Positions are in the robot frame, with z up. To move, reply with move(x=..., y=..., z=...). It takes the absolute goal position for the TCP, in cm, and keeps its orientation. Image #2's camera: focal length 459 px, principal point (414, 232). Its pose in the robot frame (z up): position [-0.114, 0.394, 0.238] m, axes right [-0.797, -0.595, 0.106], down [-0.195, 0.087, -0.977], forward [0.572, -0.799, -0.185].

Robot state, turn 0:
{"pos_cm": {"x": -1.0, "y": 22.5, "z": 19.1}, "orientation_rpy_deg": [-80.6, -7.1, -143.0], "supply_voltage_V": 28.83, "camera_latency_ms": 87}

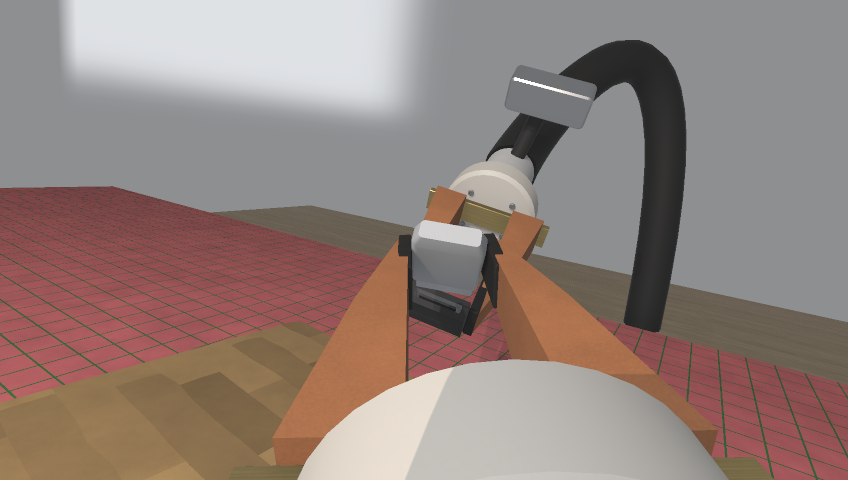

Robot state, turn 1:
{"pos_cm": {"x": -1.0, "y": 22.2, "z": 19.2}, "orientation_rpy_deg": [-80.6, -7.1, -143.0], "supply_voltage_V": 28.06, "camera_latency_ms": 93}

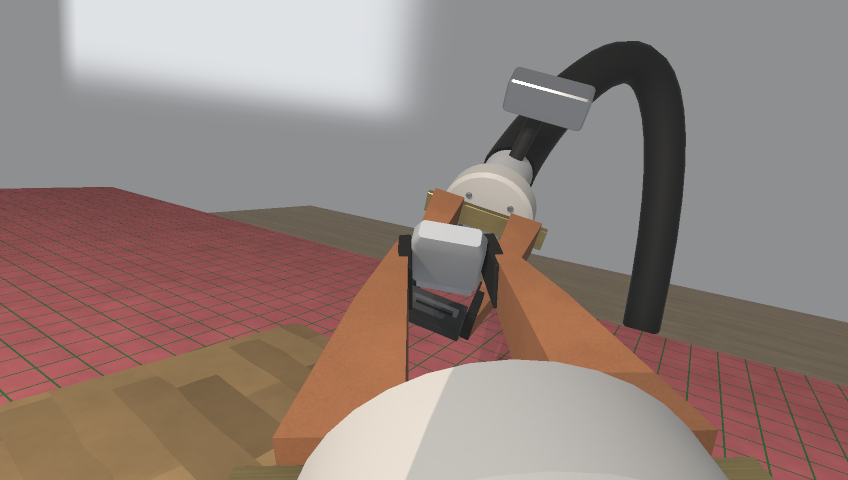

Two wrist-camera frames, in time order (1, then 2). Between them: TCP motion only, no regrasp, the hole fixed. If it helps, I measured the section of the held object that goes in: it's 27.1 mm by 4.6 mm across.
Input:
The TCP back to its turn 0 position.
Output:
move(x=-1.0, y=22.5, z=19.1)
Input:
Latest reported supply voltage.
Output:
28.06 V
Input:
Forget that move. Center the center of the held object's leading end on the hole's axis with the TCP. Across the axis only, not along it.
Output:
move(x=-0.5, y=22.2, z=19.4)
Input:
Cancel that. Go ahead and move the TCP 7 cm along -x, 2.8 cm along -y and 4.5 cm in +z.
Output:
move(x=-8.0, y=19.4, z=23.7)
